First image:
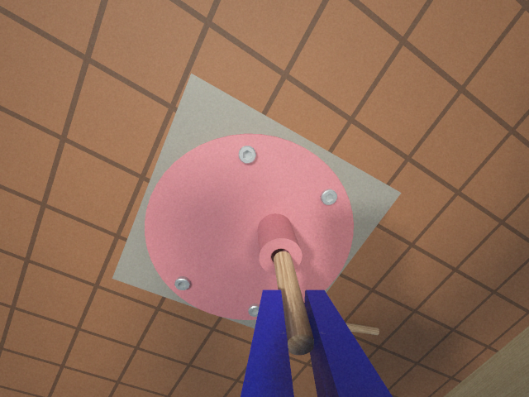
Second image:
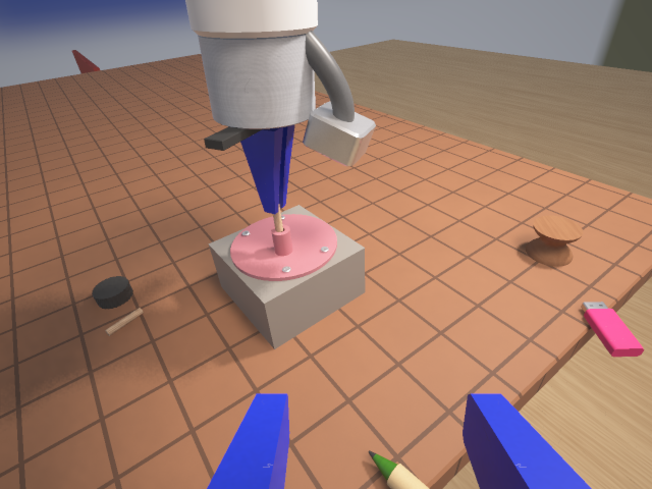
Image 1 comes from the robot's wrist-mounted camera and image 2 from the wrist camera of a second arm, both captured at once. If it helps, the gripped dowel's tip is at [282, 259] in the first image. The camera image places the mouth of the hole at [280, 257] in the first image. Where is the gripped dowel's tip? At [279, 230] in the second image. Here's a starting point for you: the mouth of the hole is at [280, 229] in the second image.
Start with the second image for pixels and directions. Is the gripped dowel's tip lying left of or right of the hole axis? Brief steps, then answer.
Tip at [279, 230], hole at [280, 229]
Gap along the axis ≈ 0.2 mm
Pushed straight in, it lands at [279, 230]
Its miss has a component of 1.2 px left
Scale that way ≈ 1.25 px/mm
Offset = 1.2 / 1.25 = 1.0 mm
Final answer: left

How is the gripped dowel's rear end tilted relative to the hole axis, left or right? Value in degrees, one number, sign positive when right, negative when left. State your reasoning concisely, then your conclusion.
Tip at [279, 230]
10 mm back along its center line: [277, 219]
If it were straight, that would be at [277, 219]
The difference has a component of 0.0 px left
At about 1.27 px/mm, that's 0.0 / 1.27 = 0.0 mm
Its rear end leans asin(0.0 / 10) = 0° that way
Final answer: 0
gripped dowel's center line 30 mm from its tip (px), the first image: [298, 336]
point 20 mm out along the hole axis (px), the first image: [289, 300]
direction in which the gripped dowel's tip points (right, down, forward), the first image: [-0.05, -0.34, 0.94]
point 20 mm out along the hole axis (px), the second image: [277, 208]
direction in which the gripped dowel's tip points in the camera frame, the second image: [0.06, 0.81, 0.58]
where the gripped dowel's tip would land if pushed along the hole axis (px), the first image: [282, 258]
